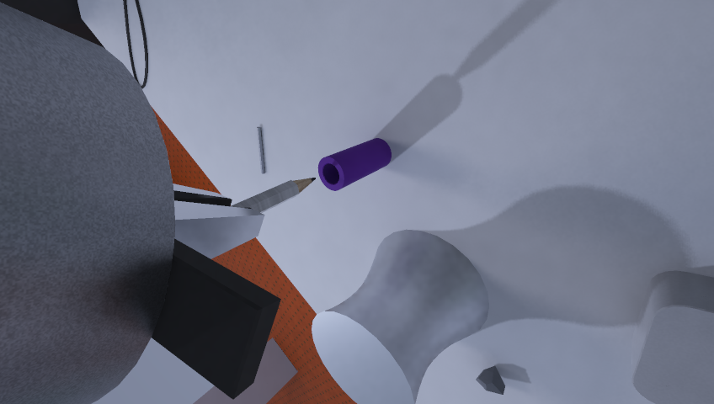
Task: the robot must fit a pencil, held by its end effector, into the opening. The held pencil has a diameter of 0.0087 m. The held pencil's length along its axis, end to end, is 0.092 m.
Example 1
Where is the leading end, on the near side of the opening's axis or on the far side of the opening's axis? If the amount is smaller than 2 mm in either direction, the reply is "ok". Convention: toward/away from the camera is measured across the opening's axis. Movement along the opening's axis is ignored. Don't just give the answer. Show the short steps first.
Leading end at (315, 178), opening at (330, 174)
Gap along the axis ≈ 6.5 mm
Pushed straight in, it lands at (324, 174)
Its miss has a component of 6.1 px to the far side
Scale that way ≈ 1.25 px/mm
Offset = 6.1 / 1.25 = 4.9 mm
Answer: far side
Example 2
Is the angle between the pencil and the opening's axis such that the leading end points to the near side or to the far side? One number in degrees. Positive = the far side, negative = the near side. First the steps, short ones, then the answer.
If it were straight, the pencil would be seen about 51° from end-on
It's seen about 52° from end-on
Its rear end leans 52 - 51 = 1° to the far side, so its leading end points to the near side
Answer: -1
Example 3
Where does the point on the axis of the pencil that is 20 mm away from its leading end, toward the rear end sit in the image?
(284, 192)
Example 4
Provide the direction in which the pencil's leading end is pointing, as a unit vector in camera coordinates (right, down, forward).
[0.63, -0.39, 0.68]
